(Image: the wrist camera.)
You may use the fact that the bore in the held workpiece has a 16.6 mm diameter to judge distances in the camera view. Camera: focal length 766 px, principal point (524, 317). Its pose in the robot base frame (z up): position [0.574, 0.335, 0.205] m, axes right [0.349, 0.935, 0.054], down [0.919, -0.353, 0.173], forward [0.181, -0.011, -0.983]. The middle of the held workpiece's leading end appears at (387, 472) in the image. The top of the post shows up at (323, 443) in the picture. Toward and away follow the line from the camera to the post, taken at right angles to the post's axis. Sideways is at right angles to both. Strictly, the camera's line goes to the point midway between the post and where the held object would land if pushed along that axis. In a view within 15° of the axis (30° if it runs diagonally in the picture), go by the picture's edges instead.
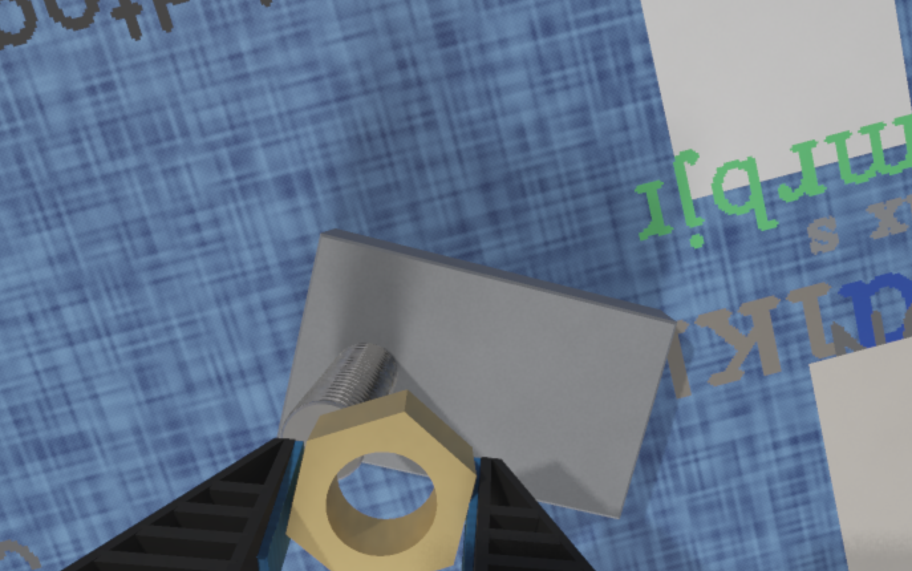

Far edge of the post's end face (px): (307, 477)
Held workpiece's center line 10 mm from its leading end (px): (383, 495)
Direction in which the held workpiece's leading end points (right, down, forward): [-0.11, -0.16, 0.98]
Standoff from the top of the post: 10.2 mm
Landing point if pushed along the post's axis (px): (394, 451)
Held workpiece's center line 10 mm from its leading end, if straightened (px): (379, 496)

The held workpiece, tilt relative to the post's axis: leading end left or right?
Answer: Left

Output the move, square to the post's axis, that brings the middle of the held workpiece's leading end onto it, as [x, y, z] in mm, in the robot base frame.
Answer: [-6.1, -11.2, 0.0]

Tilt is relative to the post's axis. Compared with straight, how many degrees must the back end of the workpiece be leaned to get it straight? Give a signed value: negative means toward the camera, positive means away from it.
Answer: +2°

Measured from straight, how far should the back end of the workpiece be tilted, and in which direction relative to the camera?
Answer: 2°, away from the camera

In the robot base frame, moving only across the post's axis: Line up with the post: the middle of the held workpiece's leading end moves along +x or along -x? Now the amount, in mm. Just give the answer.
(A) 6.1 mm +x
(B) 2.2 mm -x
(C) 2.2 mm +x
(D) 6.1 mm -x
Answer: D
